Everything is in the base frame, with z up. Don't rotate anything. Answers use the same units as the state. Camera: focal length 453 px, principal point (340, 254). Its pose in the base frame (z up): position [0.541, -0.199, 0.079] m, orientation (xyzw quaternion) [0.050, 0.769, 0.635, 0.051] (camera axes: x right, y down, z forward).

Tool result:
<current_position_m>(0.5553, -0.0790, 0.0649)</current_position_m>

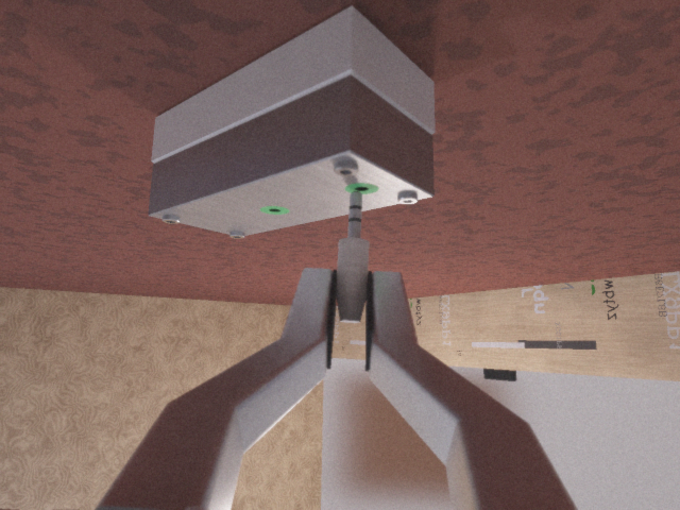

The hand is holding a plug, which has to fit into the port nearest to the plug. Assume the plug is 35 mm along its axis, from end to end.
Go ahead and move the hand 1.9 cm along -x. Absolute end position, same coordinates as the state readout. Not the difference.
(0.5363, -0.0790, 0.0649)
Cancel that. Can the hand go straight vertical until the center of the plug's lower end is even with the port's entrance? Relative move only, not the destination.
(0.0000, 0.0000, -0.0009)
